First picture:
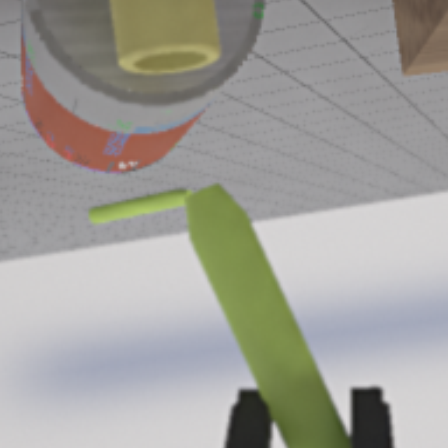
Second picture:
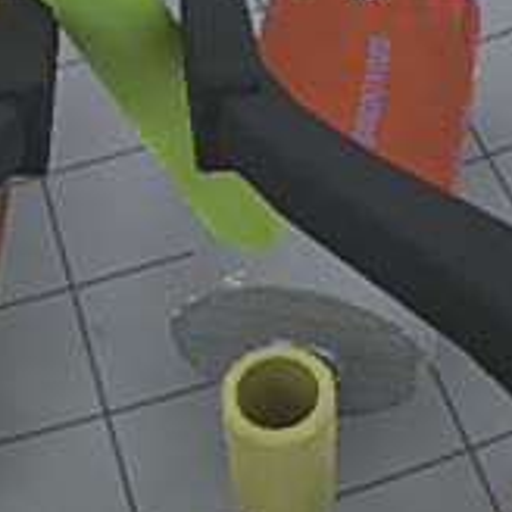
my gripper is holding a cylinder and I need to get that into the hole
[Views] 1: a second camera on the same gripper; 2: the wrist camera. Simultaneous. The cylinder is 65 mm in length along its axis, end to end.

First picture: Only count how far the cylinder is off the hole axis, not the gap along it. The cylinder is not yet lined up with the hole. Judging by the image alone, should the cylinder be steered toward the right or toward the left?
Toward the left
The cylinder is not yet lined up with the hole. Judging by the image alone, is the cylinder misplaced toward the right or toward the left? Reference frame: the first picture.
Toward the right
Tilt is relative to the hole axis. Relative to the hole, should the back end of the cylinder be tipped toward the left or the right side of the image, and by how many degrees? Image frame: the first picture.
Toward the left side, 17 degrees
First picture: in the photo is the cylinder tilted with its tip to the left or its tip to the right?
left
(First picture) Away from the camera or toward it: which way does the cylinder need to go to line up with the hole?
toward
